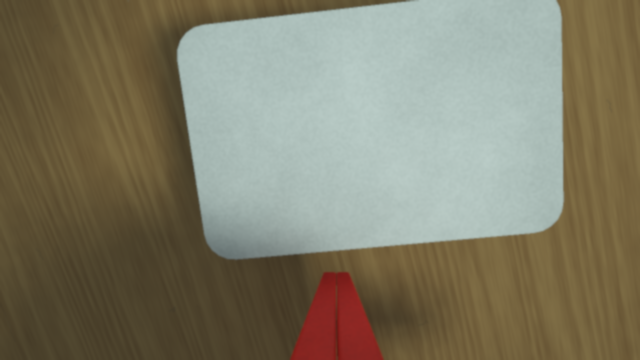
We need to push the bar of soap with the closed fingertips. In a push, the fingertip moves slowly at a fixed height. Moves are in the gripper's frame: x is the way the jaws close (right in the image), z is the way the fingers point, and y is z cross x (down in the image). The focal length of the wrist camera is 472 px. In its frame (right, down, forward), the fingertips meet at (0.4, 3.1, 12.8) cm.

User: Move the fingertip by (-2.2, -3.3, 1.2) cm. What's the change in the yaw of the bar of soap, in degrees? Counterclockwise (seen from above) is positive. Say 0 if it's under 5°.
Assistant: -30

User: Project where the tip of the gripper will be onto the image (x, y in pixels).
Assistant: (249, 166)
